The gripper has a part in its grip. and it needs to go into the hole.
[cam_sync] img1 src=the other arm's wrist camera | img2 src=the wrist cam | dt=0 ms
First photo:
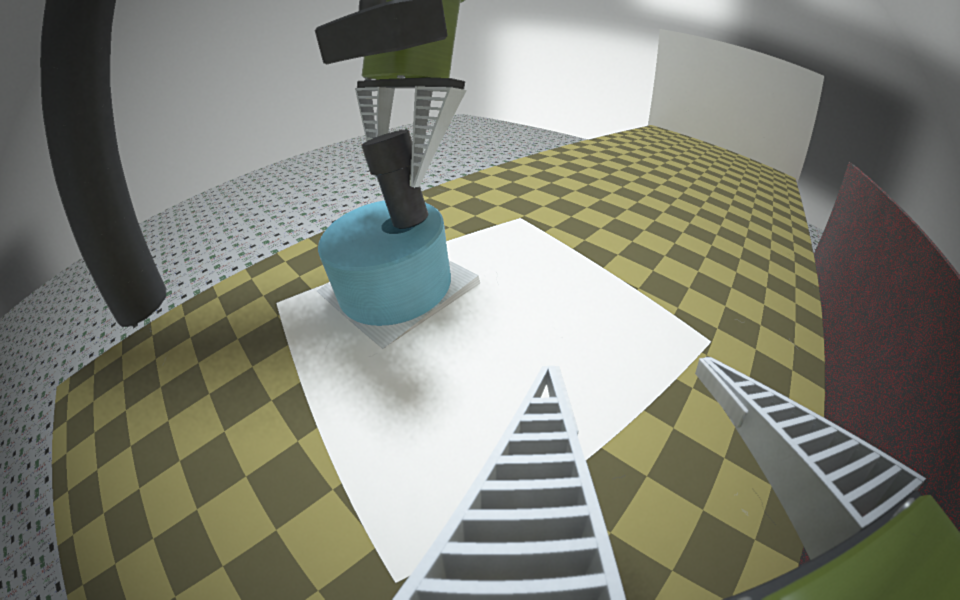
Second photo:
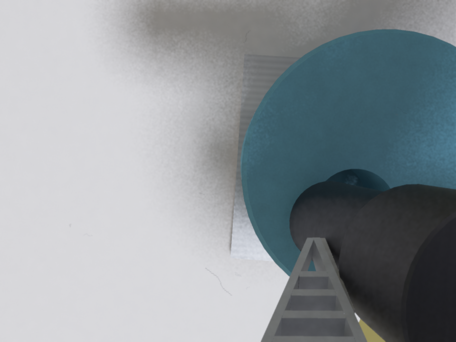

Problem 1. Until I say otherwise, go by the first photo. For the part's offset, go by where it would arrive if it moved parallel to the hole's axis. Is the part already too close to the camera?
Yes
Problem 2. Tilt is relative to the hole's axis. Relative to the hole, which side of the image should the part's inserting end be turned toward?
Left
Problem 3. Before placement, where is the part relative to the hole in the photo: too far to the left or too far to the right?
It's too far to the right.
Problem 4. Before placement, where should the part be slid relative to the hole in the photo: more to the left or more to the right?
It should be slid more to the left.
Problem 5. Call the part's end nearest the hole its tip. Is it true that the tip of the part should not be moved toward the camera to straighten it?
Yes
